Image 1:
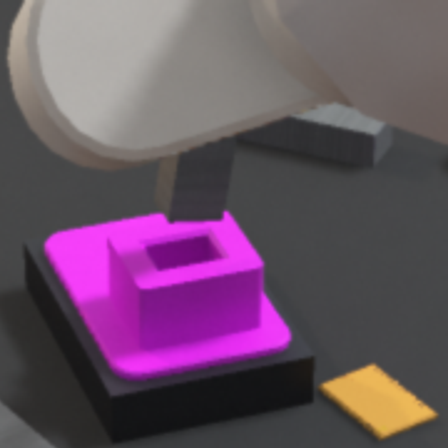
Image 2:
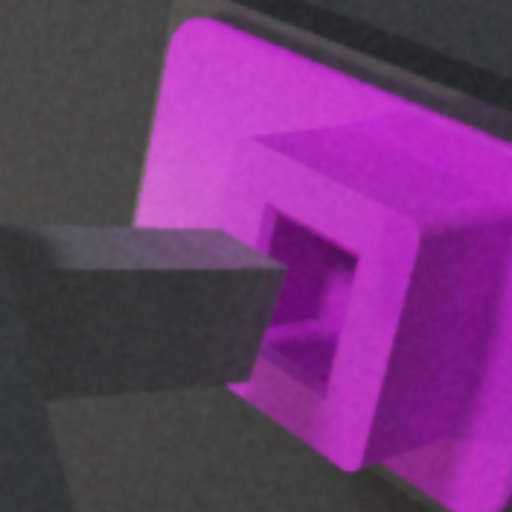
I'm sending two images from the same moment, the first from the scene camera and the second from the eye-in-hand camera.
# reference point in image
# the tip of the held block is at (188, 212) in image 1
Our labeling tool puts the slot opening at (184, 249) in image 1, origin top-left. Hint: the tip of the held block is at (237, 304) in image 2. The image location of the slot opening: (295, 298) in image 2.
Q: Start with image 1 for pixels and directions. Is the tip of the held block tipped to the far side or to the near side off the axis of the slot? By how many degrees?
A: near side, 3 deg
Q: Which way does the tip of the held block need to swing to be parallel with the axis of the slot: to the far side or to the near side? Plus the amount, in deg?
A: far side, 3 deg
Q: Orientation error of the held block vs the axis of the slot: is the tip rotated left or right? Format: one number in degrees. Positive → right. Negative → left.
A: -9
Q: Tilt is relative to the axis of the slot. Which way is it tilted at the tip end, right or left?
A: left
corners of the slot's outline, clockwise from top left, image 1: (144, 242), (207, 230), (224, 256), (160, 268)
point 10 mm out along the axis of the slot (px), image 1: (184, 212)
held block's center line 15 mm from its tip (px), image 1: (197, 155)
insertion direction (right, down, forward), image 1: [0.02, 0.74, 0.67]
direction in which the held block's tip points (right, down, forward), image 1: [-0.13, 0.76, 0.64]
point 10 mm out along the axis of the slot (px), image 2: (234, 312)
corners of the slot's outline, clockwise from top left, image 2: (270, 213), (352, 259), (320, 386), (243, 334)
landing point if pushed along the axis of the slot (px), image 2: (296, 291)
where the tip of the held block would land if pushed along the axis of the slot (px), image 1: (188, 248)
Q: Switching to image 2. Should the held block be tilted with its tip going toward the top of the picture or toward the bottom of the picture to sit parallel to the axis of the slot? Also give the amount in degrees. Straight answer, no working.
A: up, 7 deg
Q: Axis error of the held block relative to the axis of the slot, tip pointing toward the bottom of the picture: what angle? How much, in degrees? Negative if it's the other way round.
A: 7
